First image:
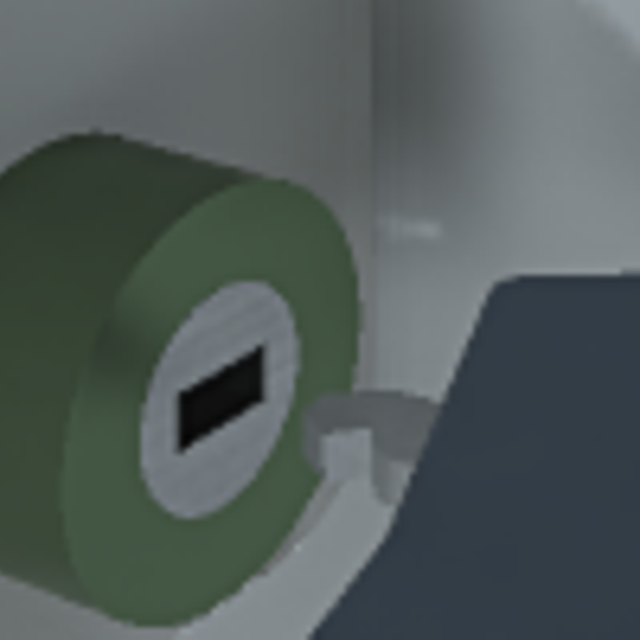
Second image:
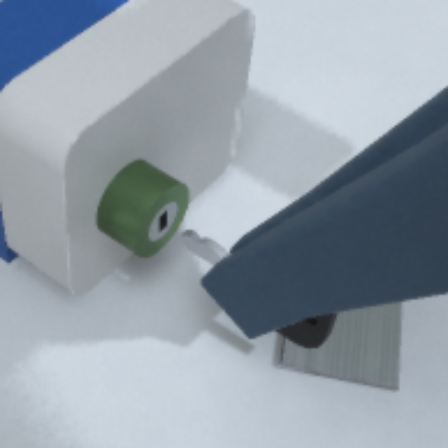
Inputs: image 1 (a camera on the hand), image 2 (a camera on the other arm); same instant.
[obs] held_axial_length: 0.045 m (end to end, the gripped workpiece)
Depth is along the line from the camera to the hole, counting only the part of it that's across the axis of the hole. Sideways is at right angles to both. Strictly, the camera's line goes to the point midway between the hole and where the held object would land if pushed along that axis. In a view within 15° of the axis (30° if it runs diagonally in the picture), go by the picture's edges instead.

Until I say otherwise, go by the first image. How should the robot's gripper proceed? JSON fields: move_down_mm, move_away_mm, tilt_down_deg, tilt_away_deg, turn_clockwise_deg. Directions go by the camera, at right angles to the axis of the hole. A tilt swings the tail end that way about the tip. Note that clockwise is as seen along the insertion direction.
{"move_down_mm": 0.2, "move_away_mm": -0.1, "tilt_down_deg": 1, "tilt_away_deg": 1, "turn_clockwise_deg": 0}
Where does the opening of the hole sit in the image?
(221, 397)
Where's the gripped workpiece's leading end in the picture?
(315, 424)
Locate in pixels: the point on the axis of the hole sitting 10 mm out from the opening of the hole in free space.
(357, 442)
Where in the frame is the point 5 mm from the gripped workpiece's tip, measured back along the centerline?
(386, 445)
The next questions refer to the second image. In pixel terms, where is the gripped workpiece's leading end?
(183, 234)
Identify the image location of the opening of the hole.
(162, 221)
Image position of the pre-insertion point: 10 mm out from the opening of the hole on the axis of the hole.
(192, 240)
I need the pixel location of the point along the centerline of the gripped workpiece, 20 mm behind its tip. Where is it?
(245, 272)
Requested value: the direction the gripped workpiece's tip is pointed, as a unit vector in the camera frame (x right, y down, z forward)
[-0.76, -0.50, 0.41]
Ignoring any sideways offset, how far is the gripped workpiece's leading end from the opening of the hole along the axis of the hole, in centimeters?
0.68 cm
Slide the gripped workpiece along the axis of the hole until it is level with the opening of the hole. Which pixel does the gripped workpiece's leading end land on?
(163, 221)
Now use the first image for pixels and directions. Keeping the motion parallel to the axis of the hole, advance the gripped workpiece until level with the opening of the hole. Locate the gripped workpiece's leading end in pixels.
(223, 394)
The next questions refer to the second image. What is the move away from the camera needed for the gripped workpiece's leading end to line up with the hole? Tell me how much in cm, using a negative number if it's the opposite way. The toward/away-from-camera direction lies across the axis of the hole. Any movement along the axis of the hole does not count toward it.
-0.02
